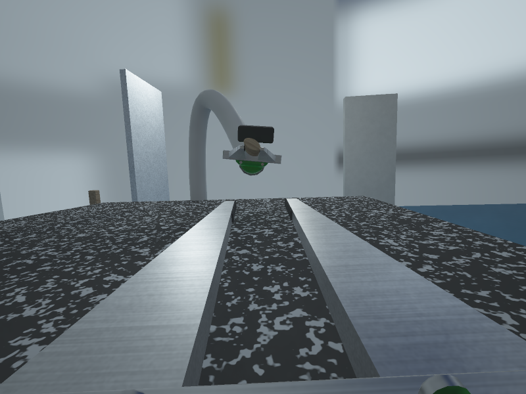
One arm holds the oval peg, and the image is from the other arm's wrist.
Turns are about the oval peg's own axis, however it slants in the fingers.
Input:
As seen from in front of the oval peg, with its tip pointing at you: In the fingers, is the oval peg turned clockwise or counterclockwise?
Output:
clockwise

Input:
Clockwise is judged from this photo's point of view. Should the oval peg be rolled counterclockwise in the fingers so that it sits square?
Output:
yes

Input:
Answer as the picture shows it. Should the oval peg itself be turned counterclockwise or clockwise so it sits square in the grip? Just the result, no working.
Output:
counterclockwise
